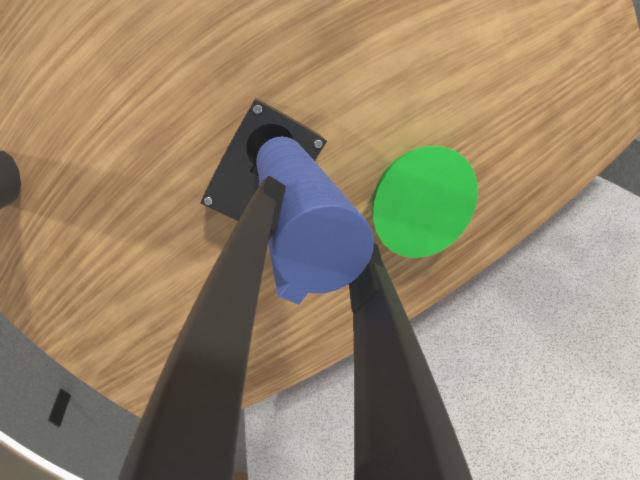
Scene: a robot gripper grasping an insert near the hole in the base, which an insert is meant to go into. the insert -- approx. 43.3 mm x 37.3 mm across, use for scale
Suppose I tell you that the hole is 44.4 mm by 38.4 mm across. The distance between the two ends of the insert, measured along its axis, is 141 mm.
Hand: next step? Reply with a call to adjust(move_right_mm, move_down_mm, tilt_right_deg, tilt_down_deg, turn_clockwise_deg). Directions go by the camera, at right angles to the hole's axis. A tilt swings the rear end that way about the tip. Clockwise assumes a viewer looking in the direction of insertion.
adjust(-6.9, -8.3, -2, 0, -3)

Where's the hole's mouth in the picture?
[270, 147]

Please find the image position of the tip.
[280, 160]

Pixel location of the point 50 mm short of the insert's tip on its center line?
[290, 179]

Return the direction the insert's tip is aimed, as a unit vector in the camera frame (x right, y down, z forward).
[-0.22, -0.46, 0.86]

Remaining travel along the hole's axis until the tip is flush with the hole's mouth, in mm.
Can't tell exactly when looking along the axis: about 5 to 31 mm. A look from the side would help.

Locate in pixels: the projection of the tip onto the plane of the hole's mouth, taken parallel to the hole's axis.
[280, 157]

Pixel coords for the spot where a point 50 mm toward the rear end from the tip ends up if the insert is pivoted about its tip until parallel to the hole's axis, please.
[286, 179]

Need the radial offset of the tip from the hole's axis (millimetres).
10.8 mm
